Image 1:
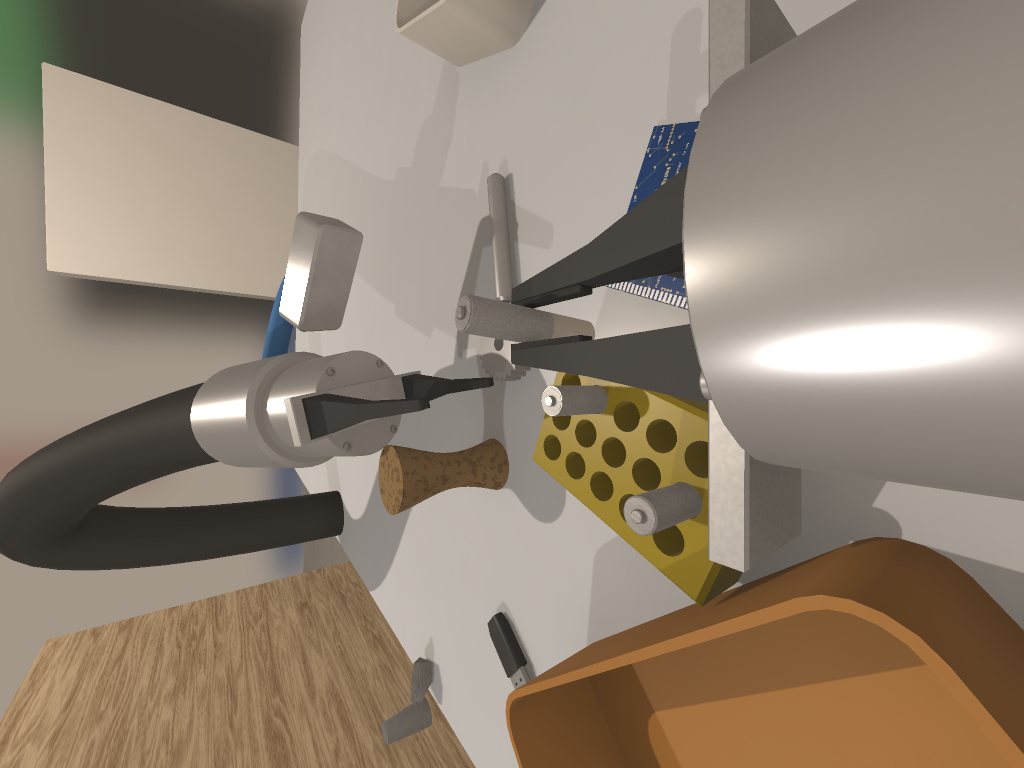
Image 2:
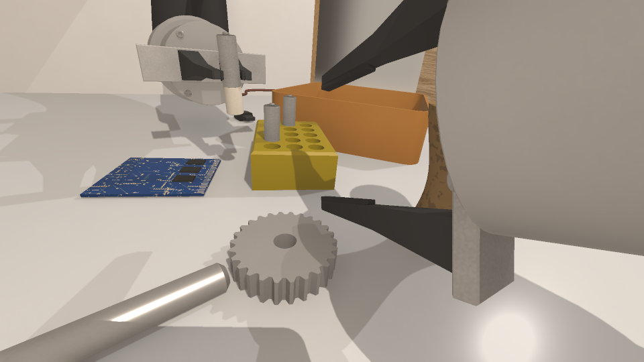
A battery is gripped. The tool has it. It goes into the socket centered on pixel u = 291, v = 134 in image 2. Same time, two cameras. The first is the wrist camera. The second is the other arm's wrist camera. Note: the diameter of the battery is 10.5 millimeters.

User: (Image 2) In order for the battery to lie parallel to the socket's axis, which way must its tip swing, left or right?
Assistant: Left
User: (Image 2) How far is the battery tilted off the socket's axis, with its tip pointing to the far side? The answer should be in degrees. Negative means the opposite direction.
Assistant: 6
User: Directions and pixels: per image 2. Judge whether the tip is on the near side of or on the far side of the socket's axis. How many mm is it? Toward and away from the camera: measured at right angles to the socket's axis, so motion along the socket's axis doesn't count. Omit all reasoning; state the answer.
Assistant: Near side, 13 mm
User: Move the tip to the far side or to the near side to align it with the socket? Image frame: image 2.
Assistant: Far side
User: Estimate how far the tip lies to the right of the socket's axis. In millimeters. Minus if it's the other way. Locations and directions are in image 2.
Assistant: -38
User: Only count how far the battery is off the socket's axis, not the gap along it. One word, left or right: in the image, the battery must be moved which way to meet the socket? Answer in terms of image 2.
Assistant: right
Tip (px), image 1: [584, 336]
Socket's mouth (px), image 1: [613, 452]
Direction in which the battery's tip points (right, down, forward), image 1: [0.84, 0.08, 0.54]
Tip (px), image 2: [235, 112]
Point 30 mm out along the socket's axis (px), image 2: [292, 92]
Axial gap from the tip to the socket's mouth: 17 mm
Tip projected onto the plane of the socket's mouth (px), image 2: [237, 138]
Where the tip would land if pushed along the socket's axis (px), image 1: [616, 340]
